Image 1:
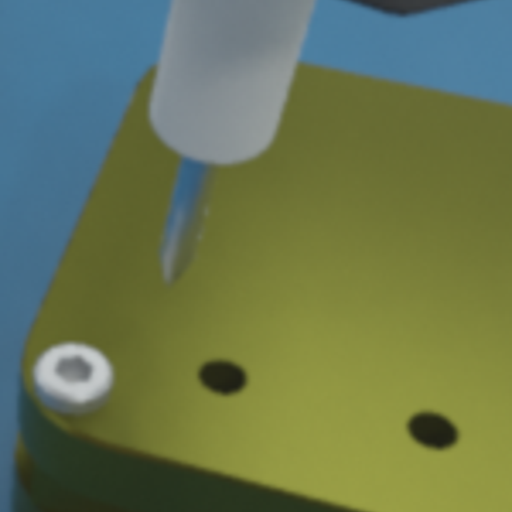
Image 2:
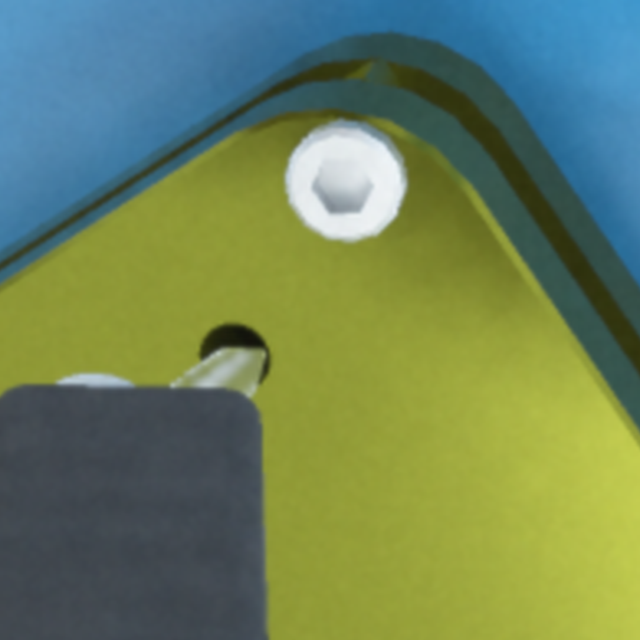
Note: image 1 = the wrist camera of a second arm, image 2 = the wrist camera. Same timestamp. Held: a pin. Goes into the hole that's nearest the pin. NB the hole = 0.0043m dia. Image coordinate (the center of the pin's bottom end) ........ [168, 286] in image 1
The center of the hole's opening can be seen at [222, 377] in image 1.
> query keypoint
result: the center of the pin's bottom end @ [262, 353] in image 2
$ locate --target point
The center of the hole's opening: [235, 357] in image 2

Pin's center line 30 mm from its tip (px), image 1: [239, 12]
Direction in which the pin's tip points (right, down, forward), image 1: [-0.04, 0.61, 0.79]
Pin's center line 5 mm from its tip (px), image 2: [226, 379]
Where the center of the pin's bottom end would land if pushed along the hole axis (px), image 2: [300, 291]
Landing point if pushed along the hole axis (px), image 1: [155, 371]

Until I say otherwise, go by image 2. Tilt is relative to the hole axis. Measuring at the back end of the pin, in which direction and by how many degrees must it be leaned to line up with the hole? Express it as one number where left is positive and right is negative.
-8°

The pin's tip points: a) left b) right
b

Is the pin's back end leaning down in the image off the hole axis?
No

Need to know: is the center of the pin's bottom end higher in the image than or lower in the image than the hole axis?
Higher

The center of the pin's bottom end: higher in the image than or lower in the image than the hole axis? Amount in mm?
Higher, 4 mm

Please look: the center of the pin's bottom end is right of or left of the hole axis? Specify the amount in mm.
Right, 4 mm

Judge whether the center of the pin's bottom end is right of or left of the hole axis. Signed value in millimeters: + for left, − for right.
-4

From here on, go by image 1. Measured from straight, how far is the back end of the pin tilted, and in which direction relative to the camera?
9°, toward the camera

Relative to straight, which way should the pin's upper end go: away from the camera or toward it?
Its upper end should go away from the camera.

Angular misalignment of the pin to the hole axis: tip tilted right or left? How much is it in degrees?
Left, 4°

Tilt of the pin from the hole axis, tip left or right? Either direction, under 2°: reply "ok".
Left
